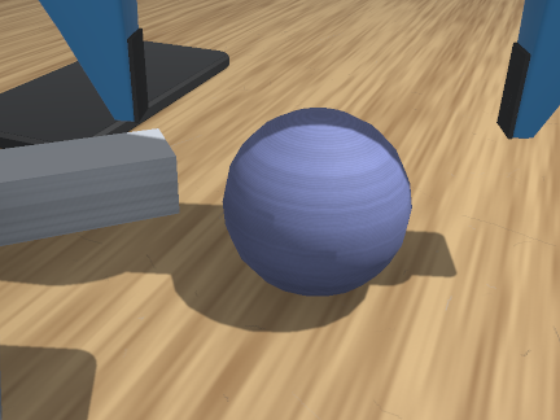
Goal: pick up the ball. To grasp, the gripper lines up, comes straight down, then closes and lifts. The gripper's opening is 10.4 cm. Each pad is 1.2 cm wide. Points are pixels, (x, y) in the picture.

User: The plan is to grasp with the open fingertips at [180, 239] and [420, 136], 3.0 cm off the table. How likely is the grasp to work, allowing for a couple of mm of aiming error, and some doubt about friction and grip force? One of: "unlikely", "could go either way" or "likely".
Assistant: likely
